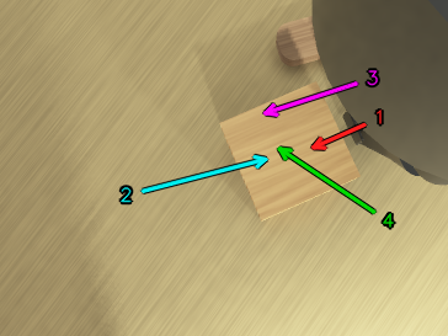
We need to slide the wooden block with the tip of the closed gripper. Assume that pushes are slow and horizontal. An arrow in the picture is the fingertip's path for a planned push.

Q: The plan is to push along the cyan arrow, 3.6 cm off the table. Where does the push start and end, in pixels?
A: From (143, 191) to (265, 159)

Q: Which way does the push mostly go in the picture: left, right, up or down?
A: right

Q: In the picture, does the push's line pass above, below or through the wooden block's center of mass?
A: Through it

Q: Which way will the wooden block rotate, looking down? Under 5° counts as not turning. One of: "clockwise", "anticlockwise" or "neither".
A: neither
